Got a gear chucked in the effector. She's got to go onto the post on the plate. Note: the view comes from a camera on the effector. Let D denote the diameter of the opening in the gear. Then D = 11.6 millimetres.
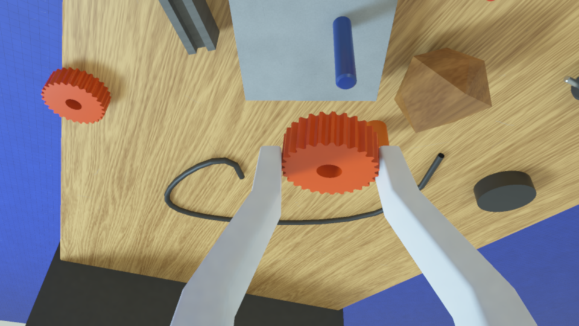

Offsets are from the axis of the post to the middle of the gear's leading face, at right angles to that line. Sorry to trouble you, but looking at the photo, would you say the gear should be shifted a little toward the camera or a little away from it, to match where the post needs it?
toward
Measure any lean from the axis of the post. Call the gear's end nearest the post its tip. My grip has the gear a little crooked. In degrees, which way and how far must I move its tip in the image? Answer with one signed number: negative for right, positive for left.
4°
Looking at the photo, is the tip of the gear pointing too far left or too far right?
It's pointing too far right.
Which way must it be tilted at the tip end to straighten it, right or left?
left
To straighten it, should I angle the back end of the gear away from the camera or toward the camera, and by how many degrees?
Toward the camera, 3 degrees
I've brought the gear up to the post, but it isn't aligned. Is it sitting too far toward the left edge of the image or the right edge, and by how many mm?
The left edge, 9.0 mm
